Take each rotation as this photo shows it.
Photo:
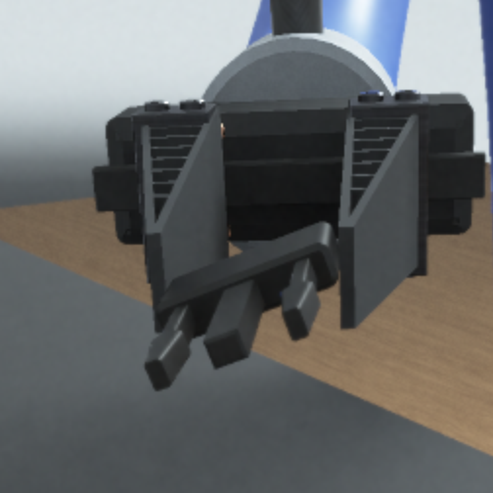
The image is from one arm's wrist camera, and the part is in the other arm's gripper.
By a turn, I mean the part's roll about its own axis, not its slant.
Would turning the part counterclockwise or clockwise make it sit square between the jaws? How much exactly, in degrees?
clockwise, 19 degrees
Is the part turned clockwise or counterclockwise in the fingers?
counterclockwise
